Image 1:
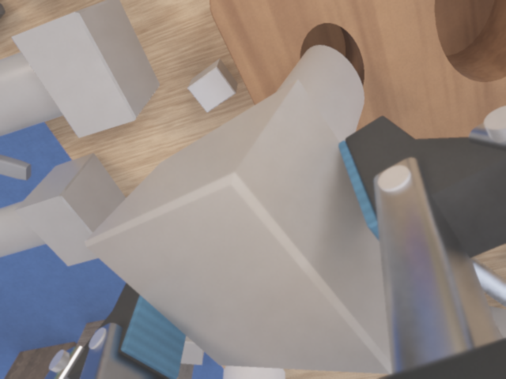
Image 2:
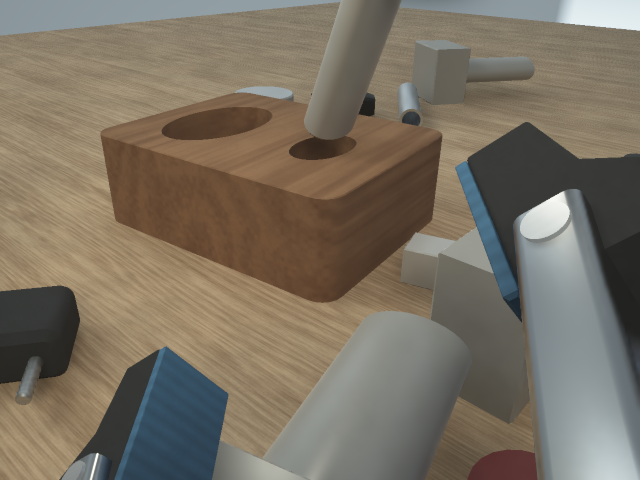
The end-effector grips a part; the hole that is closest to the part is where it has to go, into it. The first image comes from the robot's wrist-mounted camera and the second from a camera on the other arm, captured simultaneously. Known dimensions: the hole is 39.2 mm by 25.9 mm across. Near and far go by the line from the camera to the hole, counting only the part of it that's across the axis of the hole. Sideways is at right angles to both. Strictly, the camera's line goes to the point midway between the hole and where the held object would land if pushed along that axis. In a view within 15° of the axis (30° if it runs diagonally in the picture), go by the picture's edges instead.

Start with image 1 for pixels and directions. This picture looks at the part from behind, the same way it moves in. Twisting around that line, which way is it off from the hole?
Counterclockwise.

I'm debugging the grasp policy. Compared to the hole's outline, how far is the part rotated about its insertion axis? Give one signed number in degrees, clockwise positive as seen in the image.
-13.4°

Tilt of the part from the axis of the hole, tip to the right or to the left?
right

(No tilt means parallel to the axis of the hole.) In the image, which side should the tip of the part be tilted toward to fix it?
Left

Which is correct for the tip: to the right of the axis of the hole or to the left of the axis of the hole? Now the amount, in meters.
left, 0.0020 m

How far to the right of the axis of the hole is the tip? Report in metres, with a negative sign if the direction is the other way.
-0.0020

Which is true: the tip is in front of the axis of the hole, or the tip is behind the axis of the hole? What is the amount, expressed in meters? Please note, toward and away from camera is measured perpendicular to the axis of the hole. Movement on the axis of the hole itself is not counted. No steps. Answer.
behind, 0.0011 m

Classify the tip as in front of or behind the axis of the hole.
behind
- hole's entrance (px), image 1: (332, 70)
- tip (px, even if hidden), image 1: (333, 83)
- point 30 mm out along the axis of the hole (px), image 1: (345, 95)
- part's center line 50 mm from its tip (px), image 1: (300, 150)
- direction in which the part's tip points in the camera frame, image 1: [0.36, -0.62, 0.69]
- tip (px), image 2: (329, 123)
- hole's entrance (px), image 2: (323, 146)
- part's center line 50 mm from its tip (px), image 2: (366, 14)
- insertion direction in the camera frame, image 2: [-0.02, 0.88, 0.47]
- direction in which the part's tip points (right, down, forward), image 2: [-0.28, 0.71, 0.65]
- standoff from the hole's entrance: 0.0110 m
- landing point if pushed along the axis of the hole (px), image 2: (328, 146)
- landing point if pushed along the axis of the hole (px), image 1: (329, 75)
